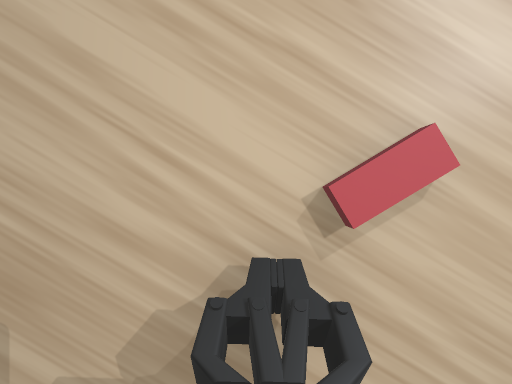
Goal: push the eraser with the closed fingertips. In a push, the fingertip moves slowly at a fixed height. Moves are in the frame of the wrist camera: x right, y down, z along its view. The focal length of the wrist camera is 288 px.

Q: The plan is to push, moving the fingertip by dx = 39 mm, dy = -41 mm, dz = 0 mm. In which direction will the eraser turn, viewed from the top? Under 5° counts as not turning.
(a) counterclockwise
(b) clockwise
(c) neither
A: b

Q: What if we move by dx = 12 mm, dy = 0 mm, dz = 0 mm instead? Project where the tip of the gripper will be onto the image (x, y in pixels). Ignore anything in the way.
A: (300, 272)
